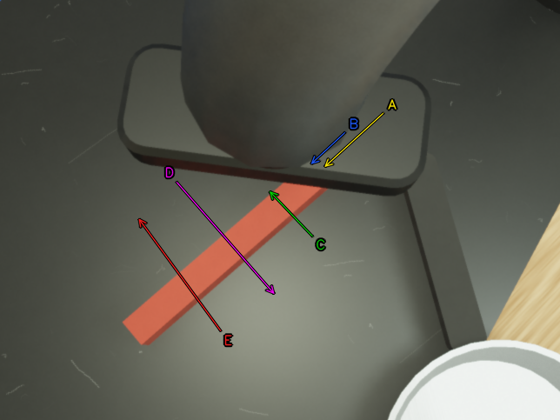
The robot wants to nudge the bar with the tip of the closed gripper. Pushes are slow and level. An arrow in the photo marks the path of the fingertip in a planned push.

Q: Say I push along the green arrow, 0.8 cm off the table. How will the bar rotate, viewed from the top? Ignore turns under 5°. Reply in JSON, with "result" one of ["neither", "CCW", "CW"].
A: {"result": "CCW"}
